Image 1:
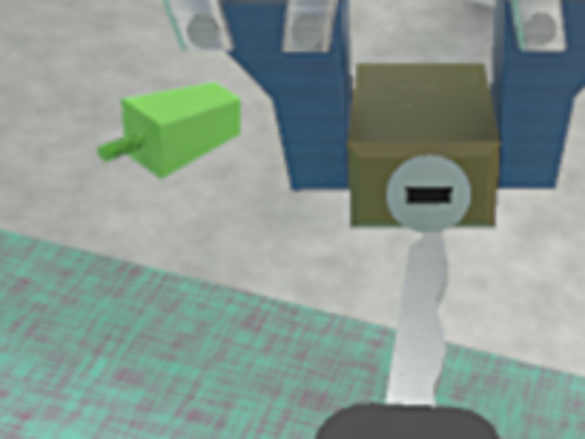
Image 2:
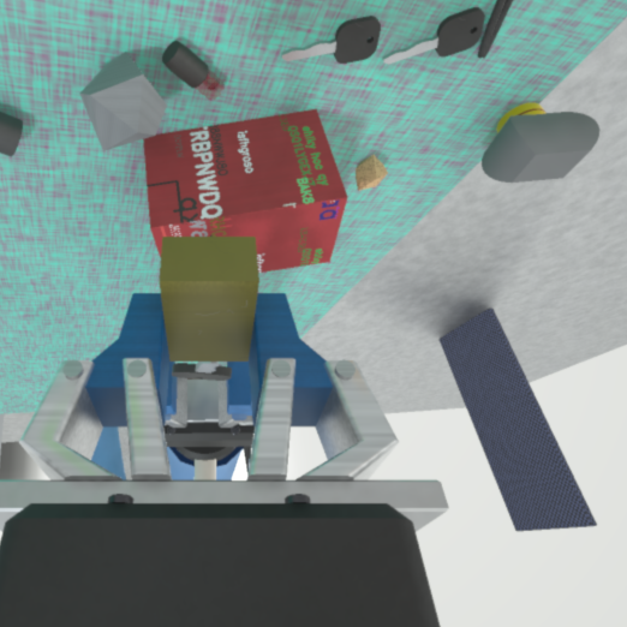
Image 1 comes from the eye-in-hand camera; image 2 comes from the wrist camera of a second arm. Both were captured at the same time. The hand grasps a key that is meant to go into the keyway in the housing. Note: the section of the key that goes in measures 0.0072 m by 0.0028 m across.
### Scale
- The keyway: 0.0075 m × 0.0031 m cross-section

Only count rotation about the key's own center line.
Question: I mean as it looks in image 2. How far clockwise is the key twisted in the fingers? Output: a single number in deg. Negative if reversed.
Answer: +4
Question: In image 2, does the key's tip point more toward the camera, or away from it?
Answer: Toward
